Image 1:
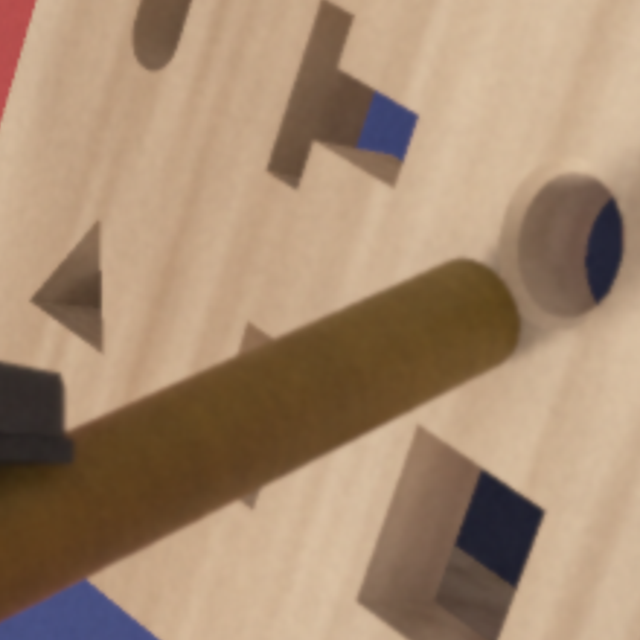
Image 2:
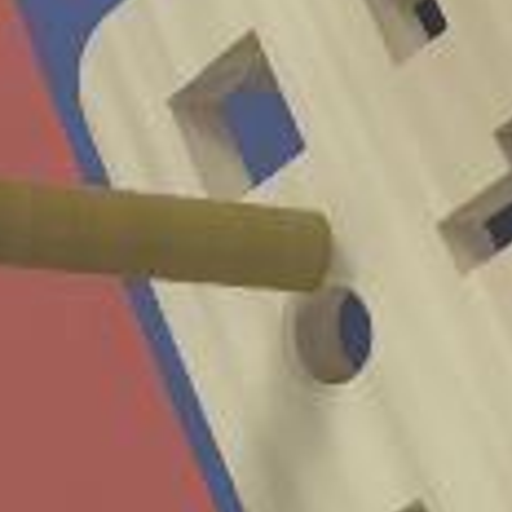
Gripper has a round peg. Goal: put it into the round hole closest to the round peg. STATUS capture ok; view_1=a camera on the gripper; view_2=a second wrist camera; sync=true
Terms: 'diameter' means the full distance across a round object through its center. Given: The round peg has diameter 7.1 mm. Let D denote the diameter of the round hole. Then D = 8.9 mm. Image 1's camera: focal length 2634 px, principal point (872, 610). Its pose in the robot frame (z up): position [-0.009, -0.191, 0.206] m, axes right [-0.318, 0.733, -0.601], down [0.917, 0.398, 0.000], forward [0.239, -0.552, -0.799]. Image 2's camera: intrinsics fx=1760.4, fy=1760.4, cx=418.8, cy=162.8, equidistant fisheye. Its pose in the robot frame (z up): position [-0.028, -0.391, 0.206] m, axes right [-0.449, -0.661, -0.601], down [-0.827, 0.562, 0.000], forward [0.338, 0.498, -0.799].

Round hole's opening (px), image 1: (560, 243)
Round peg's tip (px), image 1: (472, 314)
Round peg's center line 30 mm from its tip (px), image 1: (136, 475)
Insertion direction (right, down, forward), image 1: [0.60, 0.00, 0.80]
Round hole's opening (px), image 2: (325, 334)
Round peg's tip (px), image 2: (312, 251)
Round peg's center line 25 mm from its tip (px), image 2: (36, 225)
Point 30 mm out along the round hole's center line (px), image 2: (66, 363)
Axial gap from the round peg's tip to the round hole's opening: 1.5 mm
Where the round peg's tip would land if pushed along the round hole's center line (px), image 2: (324, 251)
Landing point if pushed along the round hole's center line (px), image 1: (490, 316)
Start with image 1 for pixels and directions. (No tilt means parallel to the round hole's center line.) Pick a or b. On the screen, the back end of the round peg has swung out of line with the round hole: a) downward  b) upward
a
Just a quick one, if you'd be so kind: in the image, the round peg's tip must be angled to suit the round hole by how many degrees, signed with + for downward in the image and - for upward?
+20°
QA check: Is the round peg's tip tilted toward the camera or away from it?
The tip is tilted 11° away from the camera.
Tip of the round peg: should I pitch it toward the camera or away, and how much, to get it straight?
Toward, 11°
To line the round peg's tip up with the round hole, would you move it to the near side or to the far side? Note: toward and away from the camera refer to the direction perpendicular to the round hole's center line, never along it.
Near side
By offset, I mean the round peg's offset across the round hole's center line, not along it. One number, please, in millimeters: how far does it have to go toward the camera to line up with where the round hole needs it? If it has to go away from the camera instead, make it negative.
+5.2 mm
